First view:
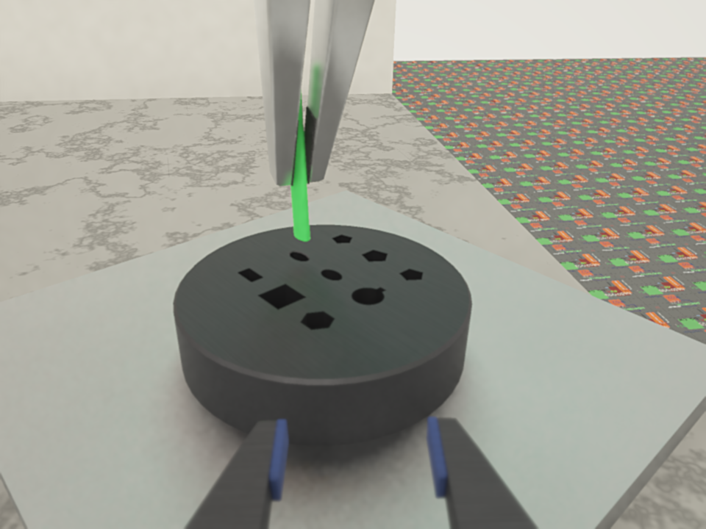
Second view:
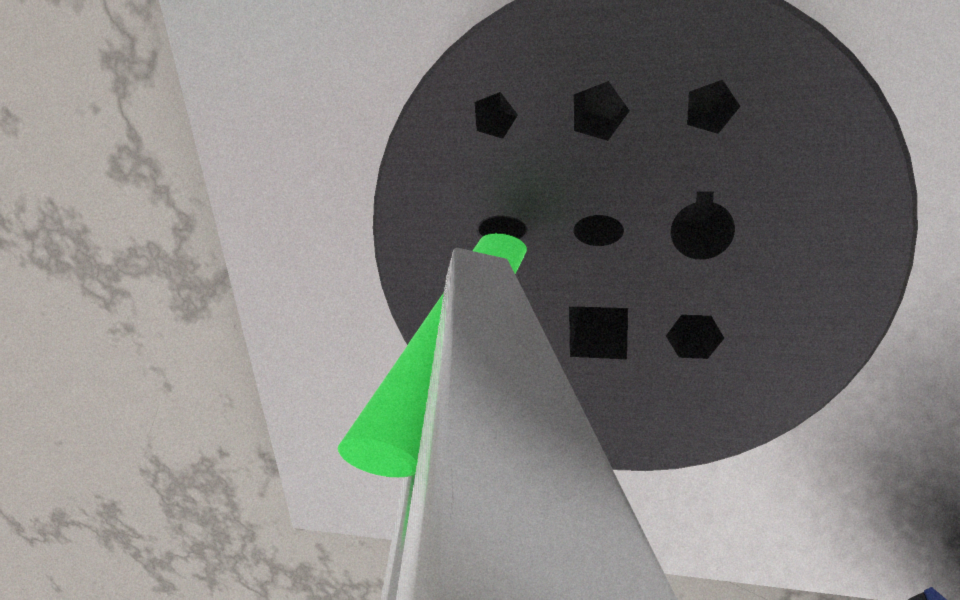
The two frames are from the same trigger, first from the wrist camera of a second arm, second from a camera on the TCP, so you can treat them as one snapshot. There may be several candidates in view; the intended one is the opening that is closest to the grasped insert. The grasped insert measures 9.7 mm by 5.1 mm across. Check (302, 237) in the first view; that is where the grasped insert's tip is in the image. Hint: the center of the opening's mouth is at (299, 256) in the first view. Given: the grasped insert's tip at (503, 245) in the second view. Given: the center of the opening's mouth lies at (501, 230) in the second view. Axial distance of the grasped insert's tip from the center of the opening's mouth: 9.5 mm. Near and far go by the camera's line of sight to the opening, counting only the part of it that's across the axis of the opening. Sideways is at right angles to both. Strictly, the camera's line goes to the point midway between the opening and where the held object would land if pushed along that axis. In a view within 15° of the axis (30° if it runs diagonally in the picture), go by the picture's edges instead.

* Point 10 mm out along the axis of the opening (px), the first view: (298, 234)
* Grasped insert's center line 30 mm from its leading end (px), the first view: (297, 166)
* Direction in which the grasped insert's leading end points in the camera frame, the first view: [0.02, 0.87, 0.49]
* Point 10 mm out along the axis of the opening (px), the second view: (491, 246)
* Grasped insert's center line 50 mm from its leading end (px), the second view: (422, 381)
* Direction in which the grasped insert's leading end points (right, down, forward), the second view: [0.24, -0.44, 0.87]
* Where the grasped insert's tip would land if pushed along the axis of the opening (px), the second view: (512, 230)
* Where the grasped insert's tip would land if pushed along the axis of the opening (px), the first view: (302, 258)
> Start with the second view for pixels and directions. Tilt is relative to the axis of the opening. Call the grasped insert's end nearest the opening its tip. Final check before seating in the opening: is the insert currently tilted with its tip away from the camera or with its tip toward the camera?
It is tilted with its tip 2° toward the camera.
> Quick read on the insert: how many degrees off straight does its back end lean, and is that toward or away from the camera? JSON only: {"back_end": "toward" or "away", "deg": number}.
{"back_end": "away", "deg": 2}
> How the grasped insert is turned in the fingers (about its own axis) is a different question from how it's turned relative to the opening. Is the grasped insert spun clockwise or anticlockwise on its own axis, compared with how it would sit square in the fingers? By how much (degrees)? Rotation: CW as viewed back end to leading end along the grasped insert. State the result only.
Anticlockwise, 10°
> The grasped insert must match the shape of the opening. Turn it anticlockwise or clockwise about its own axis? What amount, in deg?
Anticlockwise, 9°
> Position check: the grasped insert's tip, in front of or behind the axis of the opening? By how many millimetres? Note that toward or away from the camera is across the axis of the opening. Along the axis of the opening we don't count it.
In front, 1 mm
